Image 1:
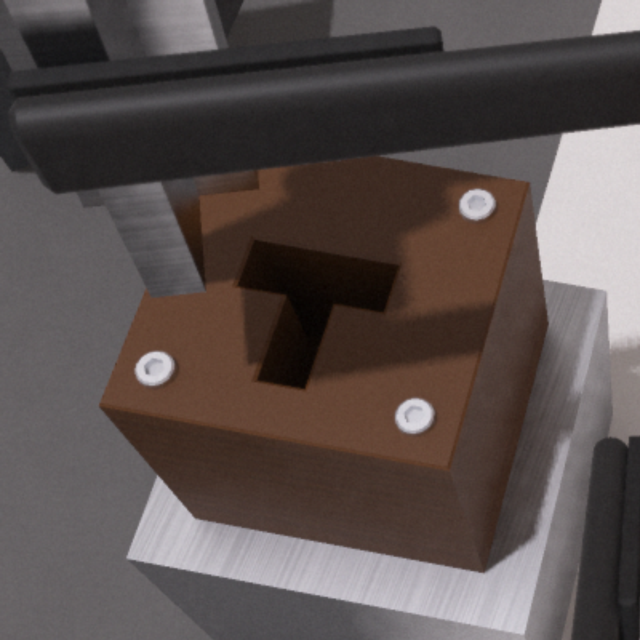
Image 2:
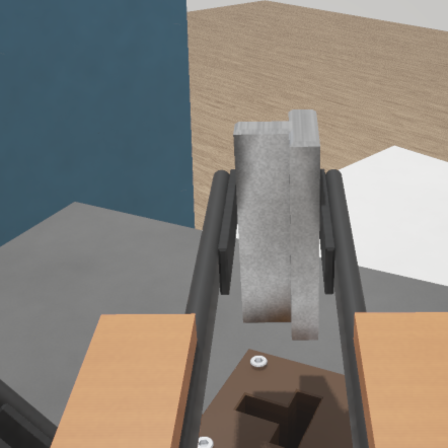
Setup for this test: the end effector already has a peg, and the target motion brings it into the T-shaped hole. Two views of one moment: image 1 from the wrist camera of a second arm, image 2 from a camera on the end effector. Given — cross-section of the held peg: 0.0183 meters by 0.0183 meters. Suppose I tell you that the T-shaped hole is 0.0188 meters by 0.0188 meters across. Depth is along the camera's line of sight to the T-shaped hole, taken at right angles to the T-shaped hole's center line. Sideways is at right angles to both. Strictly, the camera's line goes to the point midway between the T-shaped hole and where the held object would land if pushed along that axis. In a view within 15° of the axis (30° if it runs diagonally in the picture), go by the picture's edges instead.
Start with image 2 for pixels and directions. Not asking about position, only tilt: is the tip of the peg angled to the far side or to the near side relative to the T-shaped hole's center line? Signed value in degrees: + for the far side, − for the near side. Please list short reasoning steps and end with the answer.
If it were straight, the peg would be seen about 54° from end-on
It's seen about 50° from end-on
Its back end leans 54 - 50 = 4° to the near side, so its tip points to the far side
Answer: 4
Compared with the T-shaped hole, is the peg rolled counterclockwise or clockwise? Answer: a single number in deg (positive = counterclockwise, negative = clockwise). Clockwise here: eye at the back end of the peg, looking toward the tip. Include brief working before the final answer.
Across its tip, its midline runs from (247, 318) to (312, 317)
Matched to the T-shaped hole, that would run from (250, 310) to (311, 325)
So it's rolled about 22° counterclockwise
Answer: 22
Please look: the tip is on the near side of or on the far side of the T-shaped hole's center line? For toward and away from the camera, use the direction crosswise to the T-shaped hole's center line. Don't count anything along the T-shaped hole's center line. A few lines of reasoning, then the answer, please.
Image 2: tip at (280, 317), T-shaped hole at (274, 411)
Image 1: tip at (175, 224), T-shaped hole at (303, 315)
Let g be the gap along the axis, d the offset away from image 2's camera, and s the offset to the right in image 2
s ≈ 1.2 mm
In image 2 it looks 22.0 mm out along the axis: 0.73 g + 0.68 d = 22.0
In image 1 it looks -8.1 mm across the axis (right is positive): -0.96 d + 0.29 s = -8.1
Solving: g = 21.9 mm, d = 8.8 mm
Answer: Far side
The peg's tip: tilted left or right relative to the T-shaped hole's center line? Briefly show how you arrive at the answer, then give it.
Tip at (280, 317)
50 mm back along its center line: (276, 138)
If it were straight, that would be at (283, 131)
The difference has a component of 6.6 px left
At about 4.5 px/mm, that's 6.6 / 4.5 = 1.5 mm
Its back end leans asin(1.5 / 50) = 2° that way, so its tip points right
Answer: Right
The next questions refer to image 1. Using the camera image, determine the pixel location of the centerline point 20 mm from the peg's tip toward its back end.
(130, 116)
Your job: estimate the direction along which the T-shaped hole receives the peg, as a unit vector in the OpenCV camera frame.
[-0.02, 0.43, 0.90]
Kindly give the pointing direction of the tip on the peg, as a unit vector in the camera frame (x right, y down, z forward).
[-0.11, 0.41, 0.90]
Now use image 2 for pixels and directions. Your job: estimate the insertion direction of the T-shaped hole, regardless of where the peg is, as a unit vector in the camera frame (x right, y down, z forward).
[-0.01, 0.93, 0.36]
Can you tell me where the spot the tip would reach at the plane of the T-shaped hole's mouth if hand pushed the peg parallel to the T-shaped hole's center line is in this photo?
(279, 387)
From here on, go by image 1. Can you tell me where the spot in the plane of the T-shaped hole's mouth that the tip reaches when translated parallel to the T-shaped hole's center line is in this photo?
(229, 318)
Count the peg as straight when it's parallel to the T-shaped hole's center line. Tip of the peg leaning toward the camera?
No
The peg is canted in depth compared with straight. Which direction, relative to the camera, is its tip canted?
Away from the camera
